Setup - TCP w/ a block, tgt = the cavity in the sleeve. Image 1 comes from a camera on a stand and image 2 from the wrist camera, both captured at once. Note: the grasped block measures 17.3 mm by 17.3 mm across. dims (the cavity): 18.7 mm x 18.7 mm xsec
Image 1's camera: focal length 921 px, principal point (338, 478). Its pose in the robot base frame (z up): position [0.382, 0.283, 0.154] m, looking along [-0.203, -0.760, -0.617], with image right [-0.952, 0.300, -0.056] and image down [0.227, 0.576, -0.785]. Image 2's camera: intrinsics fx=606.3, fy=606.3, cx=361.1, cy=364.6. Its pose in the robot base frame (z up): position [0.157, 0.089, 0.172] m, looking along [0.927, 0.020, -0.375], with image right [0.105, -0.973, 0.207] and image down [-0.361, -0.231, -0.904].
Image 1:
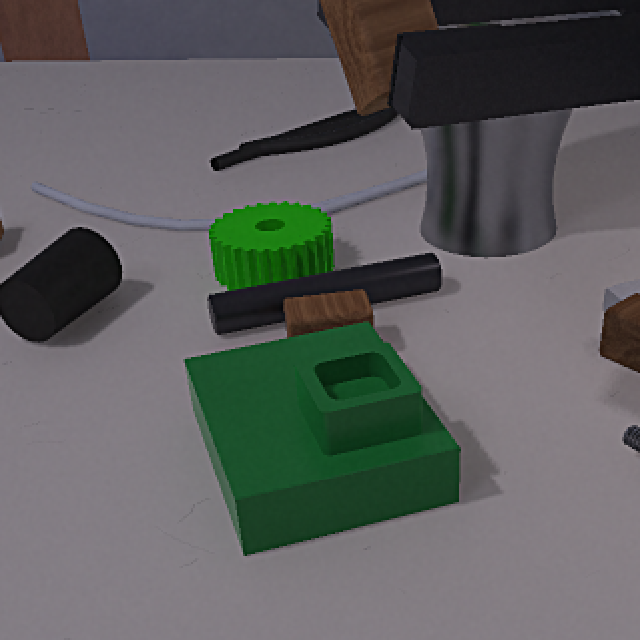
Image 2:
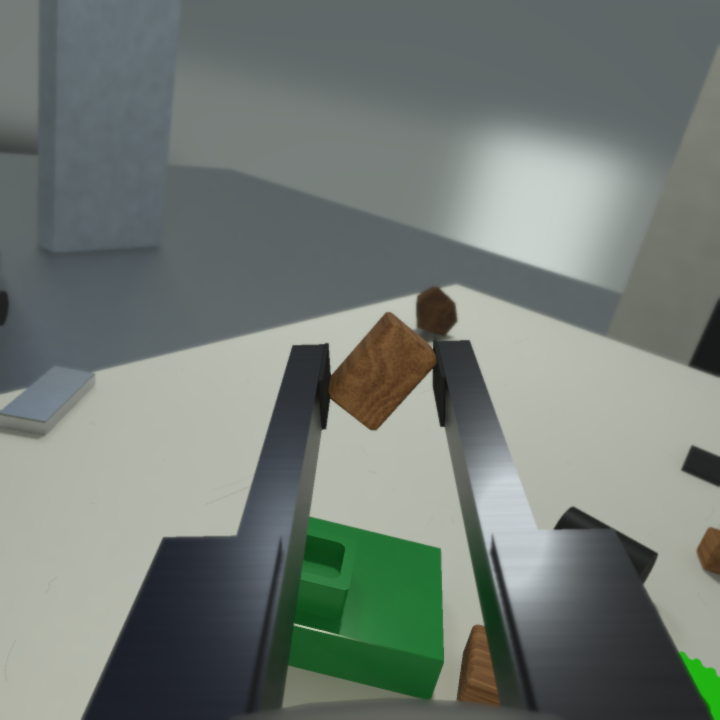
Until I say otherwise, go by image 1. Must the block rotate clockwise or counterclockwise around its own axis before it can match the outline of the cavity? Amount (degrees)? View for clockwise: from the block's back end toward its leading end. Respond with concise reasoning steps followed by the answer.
Across its leading end, its midline runs from (372, 107) to (436, 85)
Matched to the cavity, that would run from (371, 108) to (438, 84)
So it's rolled about 5° counterclockwise
Final answer: 5° clockwise
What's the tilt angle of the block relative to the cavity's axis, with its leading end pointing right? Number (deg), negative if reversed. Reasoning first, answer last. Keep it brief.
Leading end at (404, 96)
10 mm back along its center line: (389, 48)
If it were straight, that would be at (404, 45)
The difference has a component of 14.7 px left
At about 4.86 px/mm, that's 14.7 / 4.86 = 3.0 mm
Its back end leans asin(3.0 / 10) = 17° that way, so its leading end points right
Final answer: 17
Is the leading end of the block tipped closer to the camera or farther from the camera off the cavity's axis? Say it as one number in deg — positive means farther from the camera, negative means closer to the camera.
-24
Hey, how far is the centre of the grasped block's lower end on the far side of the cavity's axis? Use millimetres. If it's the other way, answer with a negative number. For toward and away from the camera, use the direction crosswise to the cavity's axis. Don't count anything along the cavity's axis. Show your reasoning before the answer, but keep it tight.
Image 1: leading end at (404, 96), cavity at (356, 375)
Image 2: leading end at (350, 405), cavity at (316, 555)
Let g be the gap along the axis, d the offset away from image 1's camera, and s the offset to the right in image 1
s ≈ 13.1 mm
In image 1 it looks 57.8 mm out along the axis: 0.85 g + 0.53 d - 0.02 s = 57.8
In image 2 it looks 0.0 mm across the axis (right is positive): 0.94 d - 0.34 s = 0.0
Solving: g = 65.4 mm, d = 4.7 mm
Final answer: 4.7
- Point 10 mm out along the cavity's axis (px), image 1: (354, 340)
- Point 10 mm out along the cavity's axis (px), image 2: (321, 531)
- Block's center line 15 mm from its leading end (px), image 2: (385, 366)
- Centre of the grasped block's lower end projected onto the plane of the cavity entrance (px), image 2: (309, 583)
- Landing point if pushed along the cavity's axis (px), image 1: (407, 363)
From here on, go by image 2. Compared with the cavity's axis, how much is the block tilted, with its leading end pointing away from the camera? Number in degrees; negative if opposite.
-10
